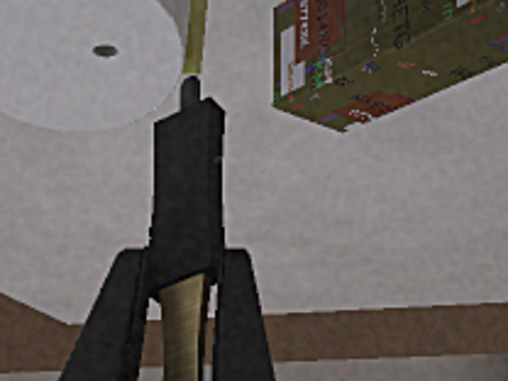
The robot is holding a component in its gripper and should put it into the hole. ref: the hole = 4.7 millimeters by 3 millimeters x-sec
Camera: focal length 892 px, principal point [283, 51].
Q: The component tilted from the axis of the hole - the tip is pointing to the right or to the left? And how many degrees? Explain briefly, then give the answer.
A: Tip at [190, 79]
50 mm back along its center line: [184, 336]
If it were straight, that would be at [162, 336]
The difference has a component of 21.3 px to the right
At about 7.27 px/mm, that's 21.3 / 7.27 = 2.9 mm
Its back end leans asin(2.9 / 50) = 3° that way, so its tip points to the left
Answer: 3 degrees left
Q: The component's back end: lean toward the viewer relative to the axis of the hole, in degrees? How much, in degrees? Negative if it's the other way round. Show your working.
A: Tip at [190, 79]
50 mm back along its center line: [184, 336]
If it were straight, that would be at [162, 336]
The difference has a component of 2.5 px toward the viewer
At about 3.75 px/mm, that's 2.5 / 3.75 = 0.7 mm
Its back end leans asin(0.7 / 50) = 1° that way, so its tip points away from the viewer
Answer: +1
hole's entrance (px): [105, 51]
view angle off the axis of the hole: 44 degrees
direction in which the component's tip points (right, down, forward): [-0.06, -0.68, 0.73]
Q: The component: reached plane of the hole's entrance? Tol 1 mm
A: no
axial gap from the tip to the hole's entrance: 7.1 mm
